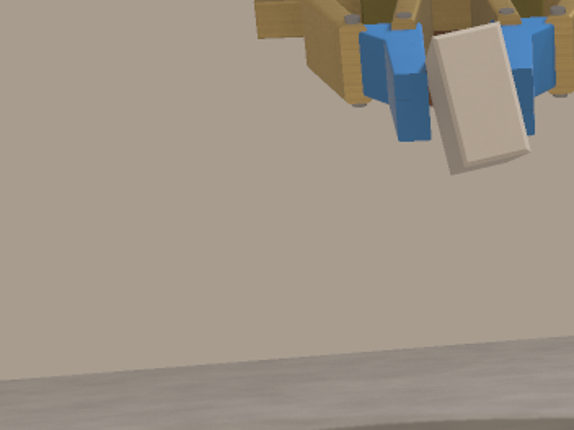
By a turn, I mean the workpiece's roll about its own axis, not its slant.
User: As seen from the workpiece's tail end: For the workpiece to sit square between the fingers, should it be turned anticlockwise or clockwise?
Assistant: Anticlockwise
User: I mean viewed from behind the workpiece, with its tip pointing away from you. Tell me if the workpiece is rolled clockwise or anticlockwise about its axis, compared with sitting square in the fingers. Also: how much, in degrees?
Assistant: 10.2 degrees clockwise
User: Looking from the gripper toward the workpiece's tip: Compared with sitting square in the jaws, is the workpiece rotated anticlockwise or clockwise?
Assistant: Clockwise
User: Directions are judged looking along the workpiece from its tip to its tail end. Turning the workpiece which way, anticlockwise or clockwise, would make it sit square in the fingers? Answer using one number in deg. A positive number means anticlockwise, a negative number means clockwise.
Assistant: -10.2
